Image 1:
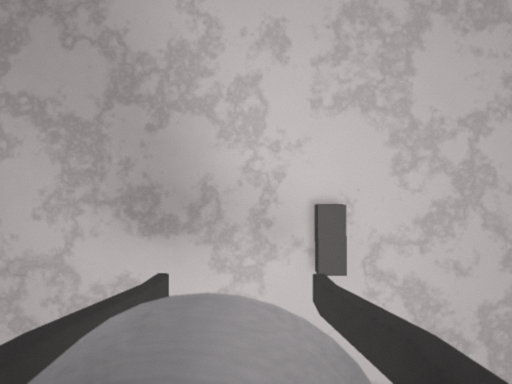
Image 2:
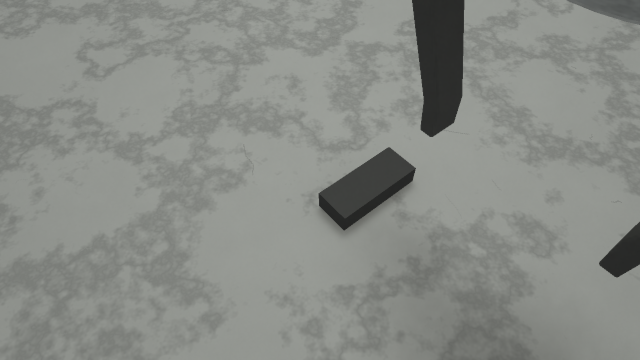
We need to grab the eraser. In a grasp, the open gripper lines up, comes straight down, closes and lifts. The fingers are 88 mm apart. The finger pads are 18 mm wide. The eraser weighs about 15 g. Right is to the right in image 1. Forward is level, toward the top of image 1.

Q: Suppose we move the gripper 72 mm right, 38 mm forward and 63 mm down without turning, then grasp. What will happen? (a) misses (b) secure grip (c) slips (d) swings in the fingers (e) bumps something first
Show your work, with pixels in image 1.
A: Open fingertips: [278, 215] and [379, 215]
Their height above the table: 5 mm
Way in: clear.
The fingers overlap it by 8 mm from their tips.
Width at the pads: 23 mm
Once gripped, the pads press on it head-on.
Weight: about 15 g
Center of mass: [330, 239], 20 mm horizontally from the middle of where it's gripped
The pads can hold that.
Answer: b

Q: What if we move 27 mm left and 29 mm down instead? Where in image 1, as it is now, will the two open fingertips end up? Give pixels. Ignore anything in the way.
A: [146, 272] and [267, 272]

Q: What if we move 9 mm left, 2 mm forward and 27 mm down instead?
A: [169, 270] and [291, 270]

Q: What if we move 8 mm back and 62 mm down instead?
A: [194, 268] and [296, 268]

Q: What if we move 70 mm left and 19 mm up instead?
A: [27, 301] and [190, 302]
